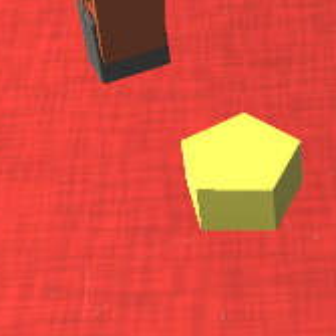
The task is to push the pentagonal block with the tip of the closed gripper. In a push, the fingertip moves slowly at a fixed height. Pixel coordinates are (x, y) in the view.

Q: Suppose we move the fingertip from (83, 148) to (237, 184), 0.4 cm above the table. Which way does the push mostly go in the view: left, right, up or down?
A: right

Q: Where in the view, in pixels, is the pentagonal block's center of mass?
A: (240, 174)

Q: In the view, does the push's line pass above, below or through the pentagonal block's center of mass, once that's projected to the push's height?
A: Through it

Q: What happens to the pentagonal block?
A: It slides along with almost no turn.
